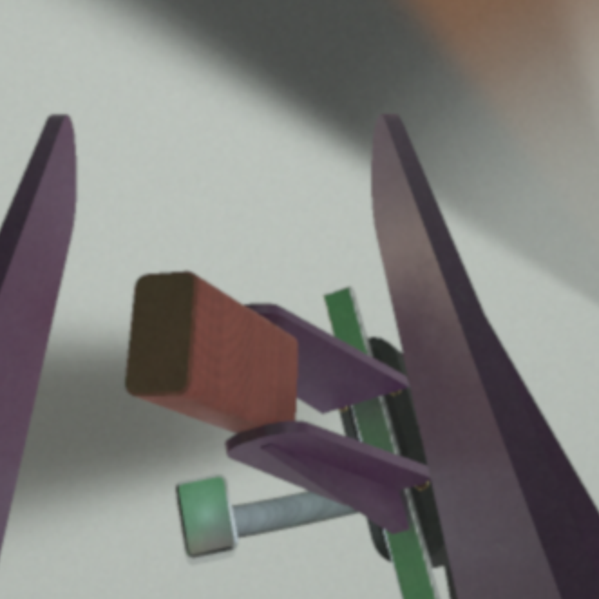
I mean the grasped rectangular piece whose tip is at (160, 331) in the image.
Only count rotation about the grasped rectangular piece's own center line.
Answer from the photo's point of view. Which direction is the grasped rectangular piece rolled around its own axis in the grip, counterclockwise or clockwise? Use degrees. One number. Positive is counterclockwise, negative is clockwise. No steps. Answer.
-16

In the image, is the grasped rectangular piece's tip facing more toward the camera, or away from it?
Toward

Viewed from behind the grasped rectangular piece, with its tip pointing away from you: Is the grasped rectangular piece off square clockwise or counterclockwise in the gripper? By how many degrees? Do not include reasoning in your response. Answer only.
16 degrees counterclockwise
